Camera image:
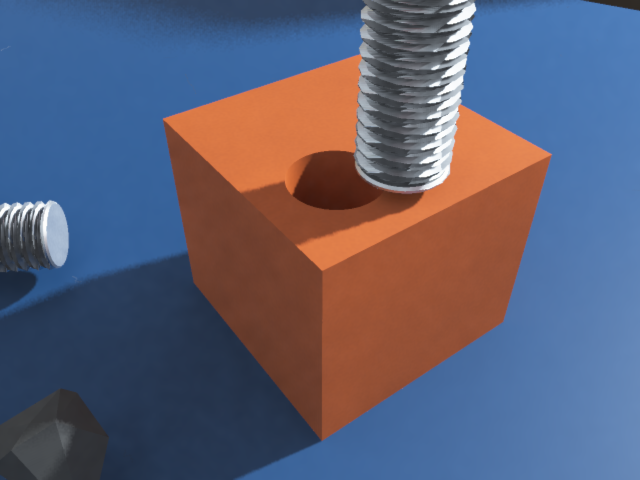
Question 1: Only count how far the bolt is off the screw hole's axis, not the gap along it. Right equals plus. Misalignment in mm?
13.5 mm
